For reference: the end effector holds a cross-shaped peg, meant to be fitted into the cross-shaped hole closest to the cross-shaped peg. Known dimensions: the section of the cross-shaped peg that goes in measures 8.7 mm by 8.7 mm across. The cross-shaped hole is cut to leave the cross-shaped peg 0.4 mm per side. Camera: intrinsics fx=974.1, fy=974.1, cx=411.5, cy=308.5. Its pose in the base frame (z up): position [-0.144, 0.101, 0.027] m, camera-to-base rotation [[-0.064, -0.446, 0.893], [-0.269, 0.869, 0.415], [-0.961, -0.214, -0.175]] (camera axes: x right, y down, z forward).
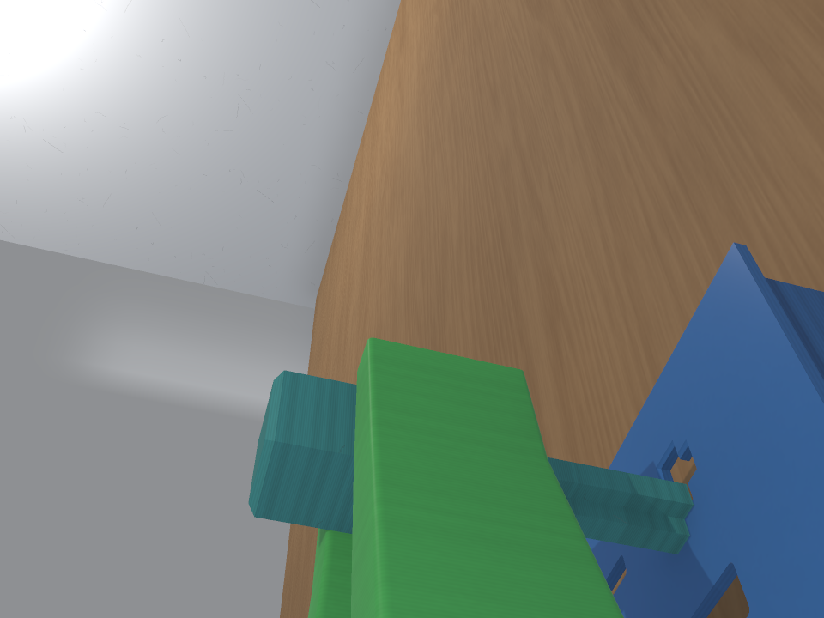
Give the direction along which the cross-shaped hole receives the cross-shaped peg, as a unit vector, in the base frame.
[0.00, 0.00, -1.00]
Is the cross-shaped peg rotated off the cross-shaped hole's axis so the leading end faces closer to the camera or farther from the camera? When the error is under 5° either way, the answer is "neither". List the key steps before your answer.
Leading end at [675, 518]
50 mm back along its center line: [283, 445]
If it were straight, that would be at [283, 442]
The difference has a component of 0.2 px farther from the camera
At about 0.68 px/mm, that's 0.2 / 0.68 = 0.3 mm
Its back end leans asin(0.3 / 50) = 0° that way
Answer: neither
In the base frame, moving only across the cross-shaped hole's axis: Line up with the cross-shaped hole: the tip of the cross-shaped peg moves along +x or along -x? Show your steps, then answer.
Move down in the image ≈ -4.3 mm, along [-0.55, 0.84, 0.00]
Move farther from the camera ≈ 2.3 mm, along [0.84, 0.55, 0.00]
x: -4.3 × -0.55 + 2.3 × 0.84 = 4.3 mm
Answer: +x
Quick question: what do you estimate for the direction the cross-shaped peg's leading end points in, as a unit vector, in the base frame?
[0.00, -0.01, -1.00]
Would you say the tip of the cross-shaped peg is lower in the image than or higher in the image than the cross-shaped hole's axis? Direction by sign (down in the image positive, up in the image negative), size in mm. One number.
4.3
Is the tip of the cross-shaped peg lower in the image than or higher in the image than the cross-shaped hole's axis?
lower
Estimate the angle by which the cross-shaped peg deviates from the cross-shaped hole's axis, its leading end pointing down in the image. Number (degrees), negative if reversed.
0
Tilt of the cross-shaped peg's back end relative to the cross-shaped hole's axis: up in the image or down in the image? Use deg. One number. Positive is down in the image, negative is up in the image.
0
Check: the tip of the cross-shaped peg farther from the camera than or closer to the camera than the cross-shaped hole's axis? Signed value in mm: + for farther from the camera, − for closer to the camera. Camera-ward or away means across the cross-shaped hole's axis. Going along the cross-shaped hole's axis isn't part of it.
-2.3
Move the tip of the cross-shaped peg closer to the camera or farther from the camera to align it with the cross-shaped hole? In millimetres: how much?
farther, 2.3 mm
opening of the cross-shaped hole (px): [673, 482]
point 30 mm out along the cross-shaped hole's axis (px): [451, 438]
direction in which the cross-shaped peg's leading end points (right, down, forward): [0.96, 0.21, 0.17]
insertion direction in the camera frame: [0.96, 0.21, 0.18]
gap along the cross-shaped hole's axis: 0.2 mm
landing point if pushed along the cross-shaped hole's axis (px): [676, 518]
